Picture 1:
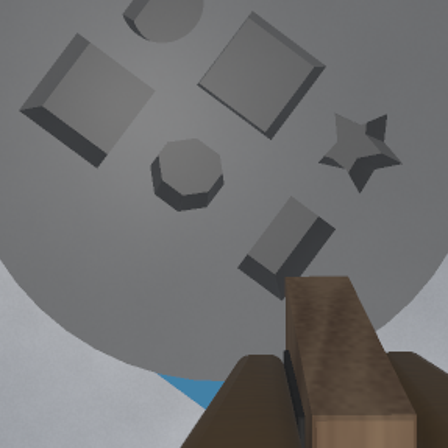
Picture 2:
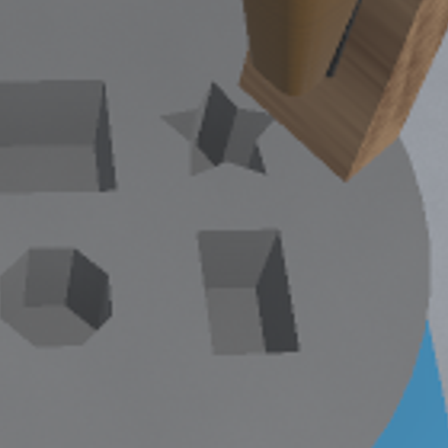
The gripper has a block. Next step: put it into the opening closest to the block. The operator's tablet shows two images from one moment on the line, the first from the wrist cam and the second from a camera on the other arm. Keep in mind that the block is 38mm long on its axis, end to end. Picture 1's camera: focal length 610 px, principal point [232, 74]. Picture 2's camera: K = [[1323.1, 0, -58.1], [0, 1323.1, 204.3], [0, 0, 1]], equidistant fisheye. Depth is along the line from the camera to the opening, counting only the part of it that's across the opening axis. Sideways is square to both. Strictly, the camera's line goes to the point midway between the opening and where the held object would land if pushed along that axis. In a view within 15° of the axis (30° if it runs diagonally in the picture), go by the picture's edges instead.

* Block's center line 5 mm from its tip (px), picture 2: [326, 88]
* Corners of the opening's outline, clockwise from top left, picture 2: [196, 231], [279, 229], [299, 352], [213, 355]
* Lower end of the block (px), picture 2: [317, 113]
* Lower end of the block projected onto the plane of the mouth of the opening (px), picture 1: [286, 249]
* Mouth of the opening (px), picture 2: [247, 290]
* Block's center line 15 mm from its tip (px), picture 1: [330, 381]
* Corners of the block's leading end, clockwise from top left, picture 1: [284, 275], [347, 275], [348, 386], [286, 386]
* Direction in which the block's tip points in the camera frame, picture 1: [0.02, -0.02, 1.00]

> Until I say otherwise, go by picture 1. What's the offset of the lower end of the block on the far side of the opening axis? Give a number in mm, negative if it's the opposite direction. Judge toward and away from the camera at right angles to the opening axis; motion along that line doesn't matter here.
0
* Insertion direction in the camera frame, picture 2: [0.01, 0.53, 0.85]
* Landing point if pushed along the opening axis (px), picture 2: [248, 291]
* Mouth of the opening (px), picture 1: [286, 248]
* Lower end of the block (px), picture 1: [316, 331]

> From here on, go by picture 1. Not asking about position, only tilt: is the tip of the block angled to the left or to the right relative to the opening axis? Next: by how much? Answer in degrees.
2.2 deg right

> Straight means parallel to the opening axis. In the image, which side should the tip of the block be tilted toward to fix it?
Left

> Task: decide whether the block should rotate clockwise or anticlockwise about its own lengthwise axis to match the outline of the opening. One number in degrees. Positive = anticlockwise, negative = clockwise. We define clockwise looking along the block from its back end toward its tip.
-37.6

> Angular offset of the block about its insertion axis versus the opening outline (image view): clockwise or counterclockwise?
counterclockwise
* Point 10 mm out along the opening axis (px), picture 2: [261, 256]
